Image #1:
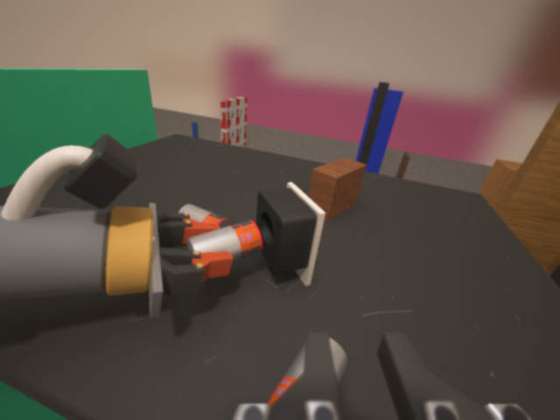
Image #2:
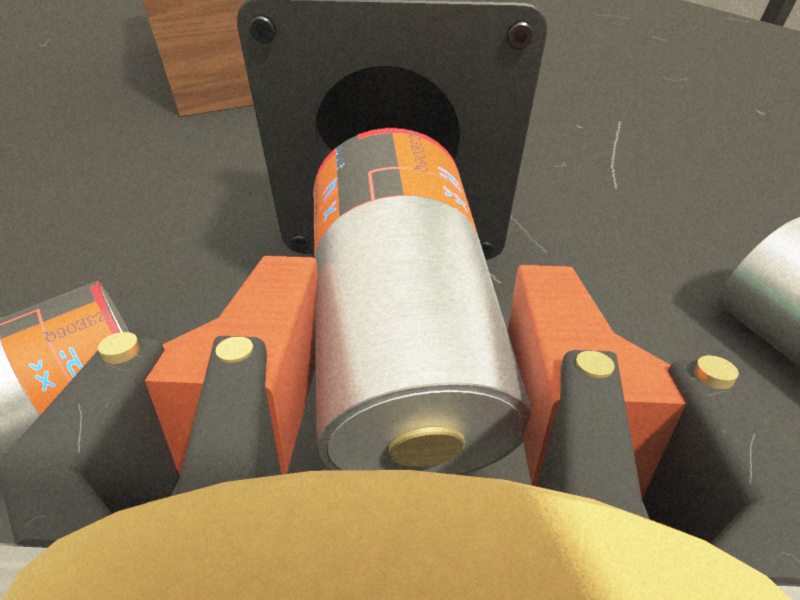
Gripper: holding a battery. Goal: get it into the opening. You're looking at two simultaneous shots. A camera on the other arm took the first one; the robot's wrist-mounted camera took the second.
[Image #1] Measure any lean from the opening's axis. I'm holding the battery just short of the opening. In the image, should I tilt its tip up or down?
Down
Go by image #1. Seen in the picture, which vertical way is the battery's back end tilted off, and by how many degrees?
Down, 7°
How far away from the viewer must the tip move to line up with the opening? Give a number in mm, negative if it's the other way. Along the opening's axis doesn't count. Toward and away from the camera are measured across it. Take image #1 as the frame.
-3
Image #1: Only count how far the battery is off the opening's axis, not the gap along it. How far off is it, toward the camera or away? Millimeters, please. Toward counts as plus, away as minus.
-3 mm
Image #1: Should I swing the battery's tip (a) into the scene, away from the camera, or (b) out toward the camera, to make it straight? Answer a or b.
b
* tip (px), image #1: x=254, y=235
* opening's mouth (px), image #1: x=266, y=228
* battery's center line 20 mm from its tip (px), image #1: x=235, y=242
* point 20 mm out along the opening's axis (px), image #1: x=247, y=231
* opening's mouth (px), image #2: x=387, y=139
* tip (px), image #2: x=387, y=193
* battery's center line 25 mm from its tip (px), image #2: x=399, y=272
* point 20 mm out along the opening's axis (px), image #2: x=381, y=189
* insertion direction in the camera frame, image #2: [0.05, -0.74, 0.67]
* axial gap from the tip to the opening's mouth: 13 mm
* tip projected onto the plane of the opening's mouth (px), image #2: x=390, y=161
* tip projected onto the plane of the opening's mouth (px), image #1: x=266, y=233
